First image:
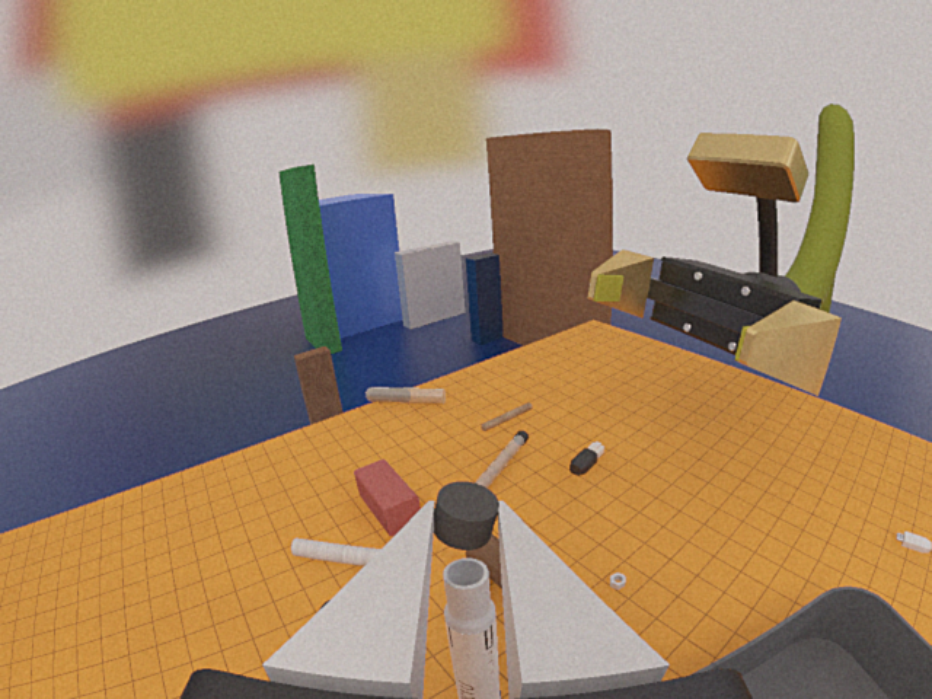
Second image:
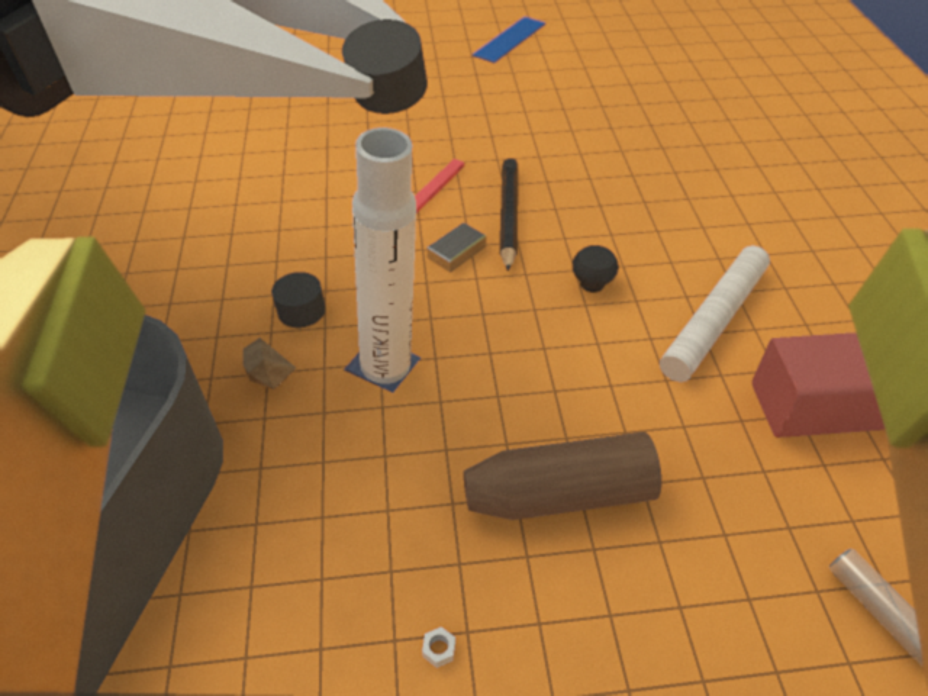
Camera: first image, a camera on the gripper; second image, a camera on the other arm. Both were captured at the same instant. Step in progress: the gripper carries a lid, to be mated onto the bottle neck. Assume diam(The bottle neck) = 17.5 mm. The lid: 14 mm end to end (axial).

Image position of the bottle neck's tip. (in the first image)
(465, 572)

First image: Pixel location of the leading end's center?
(461, 529)

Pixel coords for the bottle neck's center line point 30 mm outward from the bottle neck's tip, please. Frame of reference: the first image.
(459, 513)

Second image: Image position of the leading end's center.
(390, 87)

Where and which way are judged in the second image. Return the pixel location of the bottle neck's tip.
(384, 143)

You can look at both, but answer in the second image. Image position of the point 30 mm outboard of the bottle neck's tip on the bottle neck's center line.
(383, 53)

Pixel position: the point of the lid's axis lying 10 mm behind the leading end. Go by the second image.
(384, 59)

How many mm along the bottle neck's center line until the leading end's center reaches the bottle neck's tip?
20.4 mm

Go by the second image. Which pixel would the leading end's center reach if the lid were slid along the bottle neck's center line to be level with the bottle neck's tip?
(390, 146)

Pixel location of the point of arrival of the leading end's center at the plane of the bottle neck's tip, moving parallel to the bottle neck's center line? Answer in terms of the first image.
(465, 568)

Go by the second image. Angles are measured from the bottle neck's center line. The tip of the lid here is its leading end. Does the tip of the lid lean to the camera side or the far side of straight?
It leans to the far side, by 10°.

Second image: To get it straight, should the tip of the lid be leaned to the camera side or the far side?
Lean it 10° to the camera side.

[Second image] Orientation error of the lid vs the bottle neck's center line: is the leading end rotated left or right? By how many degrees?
10° right

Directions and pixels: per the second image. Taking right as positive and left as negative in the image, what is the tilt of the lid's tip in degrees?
10°

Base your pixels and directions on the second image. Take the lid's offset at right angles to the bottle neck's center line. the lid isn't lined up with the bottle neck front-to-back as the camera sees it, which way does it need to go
back, away from the camera
